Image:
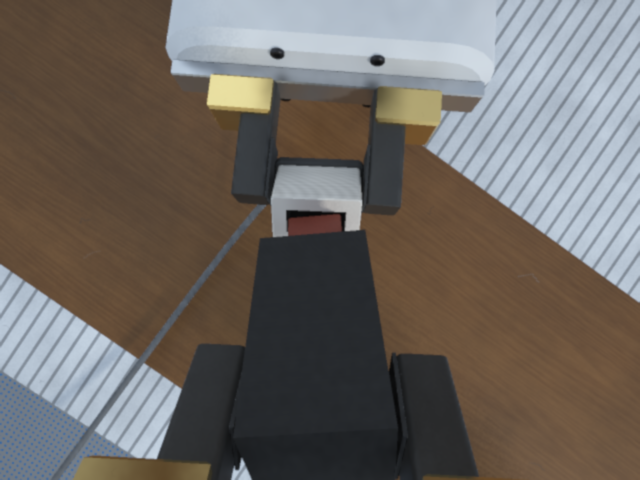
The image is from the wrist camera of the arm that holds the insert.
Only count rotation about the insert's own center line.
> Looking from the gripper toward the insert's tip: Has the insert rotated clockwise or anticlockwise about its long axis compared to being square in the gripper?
Anticlockwise
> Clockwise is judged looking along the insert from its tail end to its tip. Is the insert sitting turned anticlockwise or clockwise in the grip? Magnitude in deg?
6 degrees anticlockwise
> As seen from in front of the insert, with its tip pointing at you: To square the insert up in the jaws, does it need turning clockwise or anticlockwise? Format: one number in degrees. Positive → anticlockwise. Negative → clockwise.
6
